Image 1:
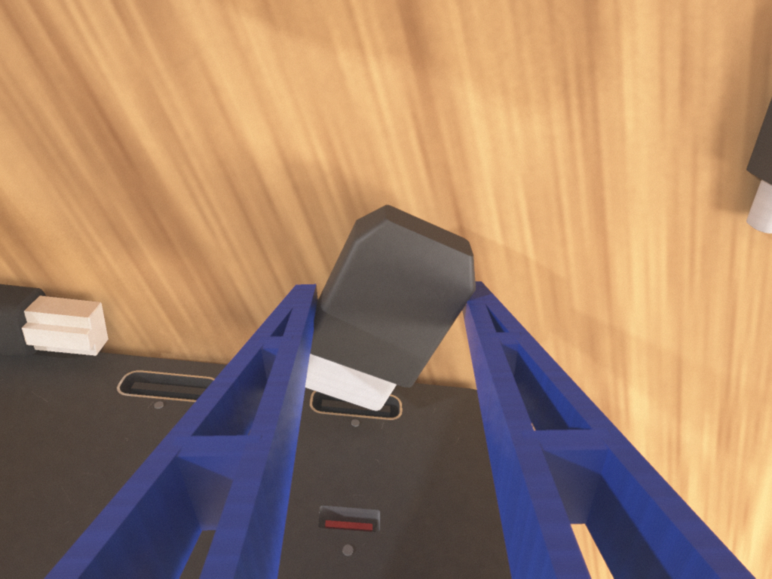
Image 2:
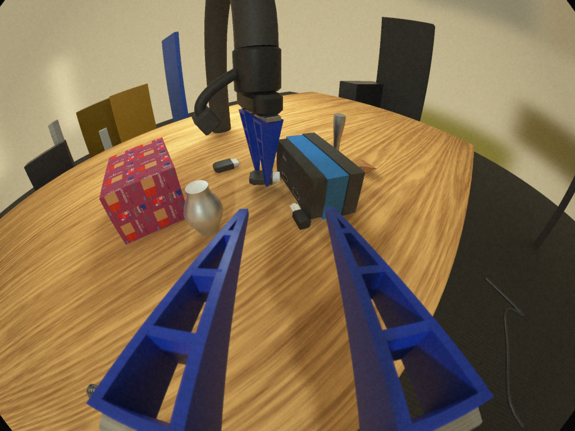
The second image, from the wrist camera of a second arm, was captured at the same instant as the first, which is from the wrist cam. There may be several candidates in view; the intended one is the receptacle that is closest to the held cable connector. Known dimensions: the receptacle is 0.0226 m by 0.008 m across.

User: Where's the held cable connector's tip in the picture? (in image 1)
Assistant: (340, 388)
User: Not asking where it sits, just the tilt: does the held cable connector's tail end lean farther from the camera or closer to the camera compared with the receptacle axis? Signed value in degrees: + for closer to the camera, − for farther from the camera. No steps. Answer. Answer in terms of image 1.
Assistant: -1
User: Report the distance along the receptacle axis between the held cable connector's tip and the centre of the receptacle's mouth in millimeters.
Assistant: 9.2 mm
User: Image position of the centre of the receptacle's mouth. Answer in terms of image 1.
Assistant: (356, 403)
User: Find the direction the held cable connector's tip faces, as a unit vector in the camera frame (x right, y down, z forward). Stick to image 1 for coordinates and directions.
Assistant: [-0.43, 0.77, 0.47]
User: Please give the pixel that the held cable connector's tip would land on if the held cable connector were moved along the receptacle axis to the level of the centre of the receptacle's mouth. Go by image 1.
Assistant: (336, 415)
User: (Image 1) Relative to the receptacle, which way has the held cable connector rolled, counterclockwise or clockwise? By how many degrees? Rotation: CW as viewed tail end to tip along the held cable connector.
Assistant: 0°
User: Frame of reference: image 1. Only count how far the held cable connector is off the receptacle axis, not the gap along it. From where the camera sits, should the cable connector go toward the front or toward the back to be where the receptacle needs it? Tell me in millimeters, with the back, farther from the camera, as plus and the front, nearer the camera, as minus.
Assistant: +4.9 mm
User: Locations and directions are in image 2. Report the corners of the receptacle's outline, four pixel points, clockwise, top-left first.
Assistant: (282, 171), (287, 178), (287, 182), (282, 175)
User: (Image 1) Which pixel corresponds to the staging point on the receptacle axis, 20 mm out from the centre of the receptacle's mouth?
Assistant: (365, 342)
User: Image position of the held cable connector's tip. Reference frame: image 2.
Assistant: (279, 176)
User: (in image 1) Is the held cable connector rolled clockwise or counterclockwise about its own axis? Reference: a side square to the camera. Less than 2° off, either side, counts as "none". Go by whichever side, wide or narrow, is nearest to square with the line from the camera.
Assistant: counterclockwise
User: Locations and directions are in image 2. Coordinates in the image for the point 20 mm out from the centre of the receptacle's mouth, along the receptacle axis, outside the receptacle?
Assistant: (272, 179)
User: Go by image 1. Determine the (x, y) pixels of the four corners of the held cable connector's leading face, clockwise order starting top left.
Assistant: (298, 363), (381, 391), (381, 413), (294, 384)
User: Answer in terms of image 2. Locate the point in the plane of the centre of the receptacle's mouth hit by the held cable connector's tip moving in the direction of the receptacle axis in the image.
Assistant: (285, 175)
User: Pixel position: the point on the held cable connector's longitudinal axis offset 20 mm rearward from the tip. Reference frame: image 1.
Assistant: (374, 326)
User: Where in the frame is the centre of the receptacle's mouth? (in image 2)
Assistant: (284, 176)
